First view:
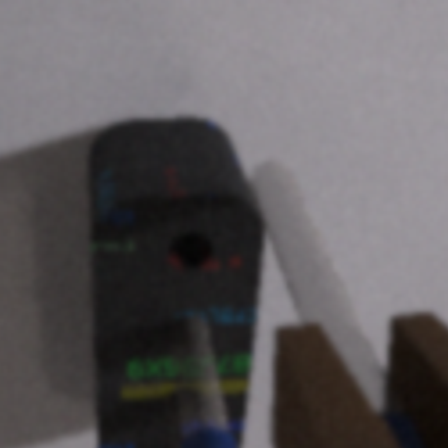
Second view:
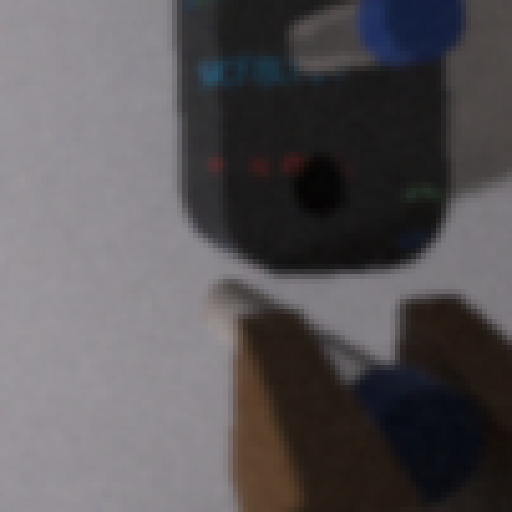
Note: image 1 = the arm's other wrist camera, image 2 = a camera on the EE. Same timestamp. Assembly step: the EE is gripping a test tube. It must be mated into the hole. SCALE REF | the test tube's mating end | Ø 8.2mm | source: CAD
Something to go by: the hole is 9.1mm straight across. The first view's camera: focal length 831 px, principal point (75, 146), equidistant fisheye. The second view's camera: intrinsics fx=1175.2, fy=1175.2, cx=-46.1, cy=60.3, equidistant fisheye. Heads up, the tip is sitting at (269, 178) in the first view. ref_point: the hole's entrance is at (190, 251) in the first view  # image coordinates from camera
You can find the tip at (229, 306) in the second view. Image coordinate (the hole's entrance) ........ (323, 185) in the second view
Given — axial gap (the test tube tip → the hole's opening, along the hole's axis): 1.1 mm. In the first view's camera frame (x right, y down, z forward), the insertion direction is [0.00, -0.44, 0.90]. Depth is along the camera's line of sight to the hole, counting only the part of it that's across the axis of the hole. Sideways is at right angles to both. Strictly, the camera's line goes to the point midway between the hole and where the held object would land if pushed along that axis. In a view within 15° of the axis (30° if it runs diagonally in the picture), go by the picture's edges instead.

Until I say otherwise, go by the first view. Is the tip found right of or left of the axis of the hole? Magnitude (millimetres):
18.8 mm right
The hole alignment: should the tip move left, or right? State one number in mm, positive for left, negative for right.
18.8
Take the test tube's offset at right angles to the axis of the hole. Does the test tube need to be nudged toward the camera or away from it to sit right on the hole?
Away from it
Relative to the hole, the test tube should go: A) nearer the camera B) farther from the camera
B
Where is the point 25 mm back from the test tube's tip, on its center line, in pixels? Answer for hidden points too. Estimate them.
(300, 250)
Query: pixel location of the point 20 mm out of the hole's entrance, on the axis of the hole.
(204, 312)
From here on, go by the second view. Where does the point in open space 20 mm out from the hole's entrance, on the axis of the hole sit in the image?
(366, 192)
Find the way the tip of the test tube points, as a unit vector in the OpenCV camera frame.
[0.03, 0.06, 1.00]
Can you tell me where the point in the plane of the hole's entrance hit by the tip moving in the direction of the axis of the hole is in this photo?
(227, 305)
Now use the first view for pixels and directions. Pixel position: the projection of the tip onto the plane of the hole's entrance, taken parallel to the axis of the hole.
(268, 175)
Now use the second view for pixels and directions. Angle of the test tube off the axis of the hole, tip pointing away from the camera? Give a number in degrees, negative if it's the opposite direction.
0
